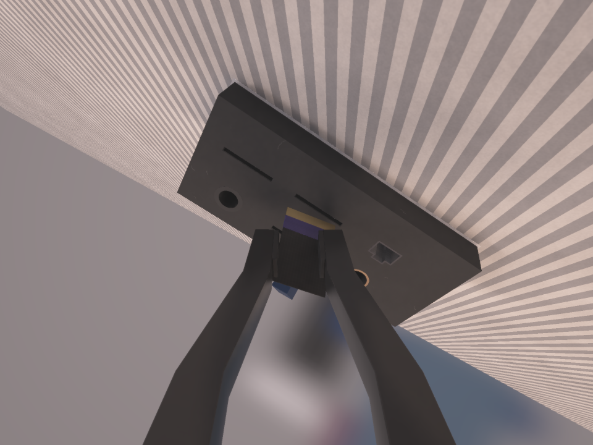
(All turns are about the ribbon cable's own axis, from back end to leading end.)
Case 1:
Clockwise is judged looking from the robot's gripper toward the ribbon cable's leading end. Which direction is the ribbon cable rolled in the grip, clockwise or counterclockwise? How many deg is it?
Clockwise, 25°
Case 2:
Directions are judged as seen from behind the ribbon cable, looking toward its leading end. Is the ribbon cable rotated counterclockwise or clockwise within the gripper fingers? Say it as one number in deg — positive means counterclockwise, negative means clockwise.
-25
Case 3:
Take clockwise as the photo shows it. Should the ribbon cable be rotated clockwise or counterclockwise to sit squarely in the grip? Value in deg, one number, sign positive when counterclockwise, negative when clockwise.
+25
